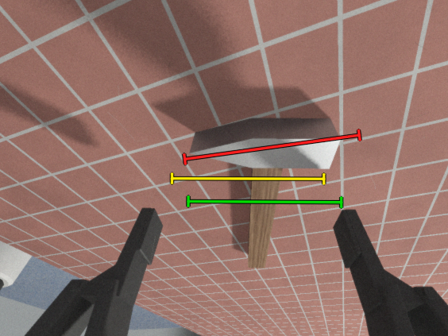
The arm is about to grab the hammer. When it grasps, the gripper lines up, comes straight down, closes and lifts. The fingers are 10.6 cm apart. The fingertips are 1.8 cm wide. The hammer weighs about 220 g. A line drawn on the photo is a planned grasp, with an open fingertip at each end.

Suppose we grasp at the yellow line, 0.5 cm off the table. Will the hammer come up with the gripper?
Yes
